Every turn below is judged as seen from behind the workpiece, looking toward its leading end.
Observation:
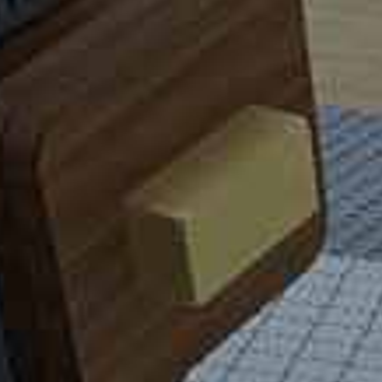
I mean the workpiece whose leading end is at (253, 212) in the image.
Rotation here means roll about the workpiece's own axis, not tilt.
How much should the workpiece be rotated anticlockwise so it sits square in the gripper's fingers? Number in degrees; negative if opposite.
+10
